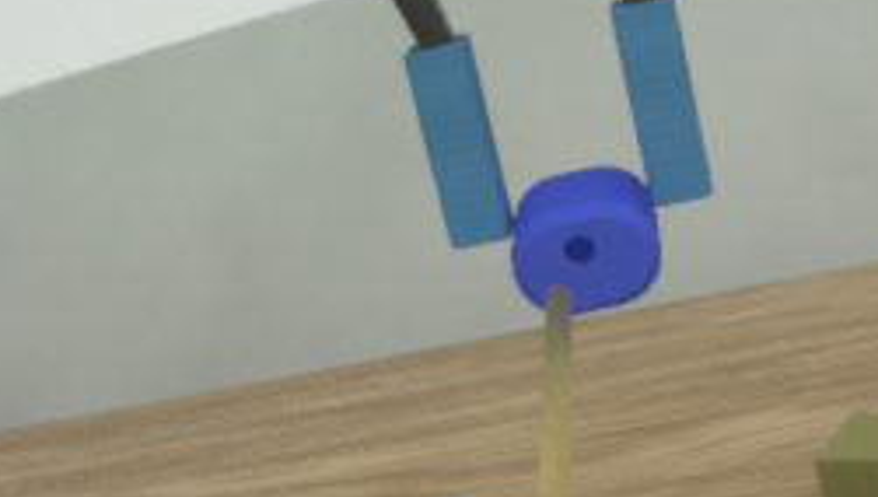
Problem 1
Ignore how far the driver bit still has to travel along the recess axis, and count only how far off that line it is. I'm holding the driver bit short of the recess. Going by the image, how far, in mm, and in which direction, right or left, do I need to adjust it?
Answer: 2.8 mm, right
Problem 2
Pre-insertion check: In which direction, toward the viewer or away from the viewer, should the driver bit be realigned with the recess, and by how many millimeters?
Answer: Toward the viewer, 3.4 mm
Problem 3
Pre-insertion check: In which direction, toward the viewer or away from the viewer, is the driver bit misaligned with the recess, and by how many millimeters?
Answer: Away from the viewer, 3.4 mm
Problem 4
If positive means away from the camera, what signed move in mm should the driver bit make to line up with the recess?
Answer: -3.4 mm
